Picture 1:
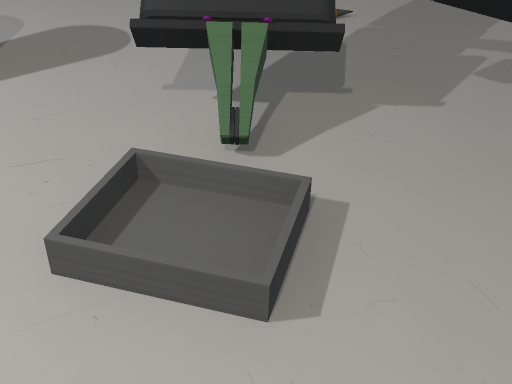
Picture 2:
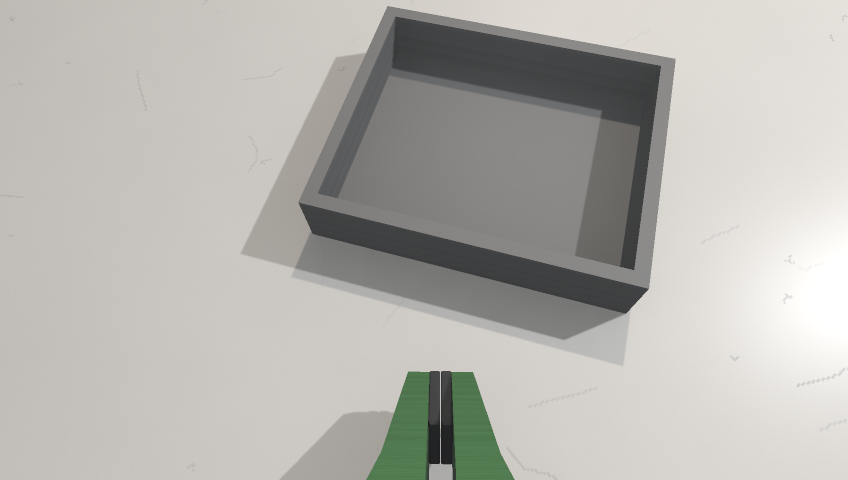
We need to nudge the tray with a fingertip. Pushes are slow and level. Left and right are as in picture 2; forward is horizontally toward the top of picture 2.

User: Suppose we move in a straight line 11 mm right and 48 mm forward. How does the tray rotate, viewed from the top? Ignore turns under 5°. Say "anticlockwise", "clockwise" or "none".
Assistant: none

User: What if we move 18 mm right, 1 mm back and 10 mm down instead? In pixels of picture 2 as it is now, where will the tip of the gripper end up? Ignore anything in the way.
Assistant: [510, 401]

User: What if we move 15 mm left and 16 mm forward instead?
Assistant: [378, 326]
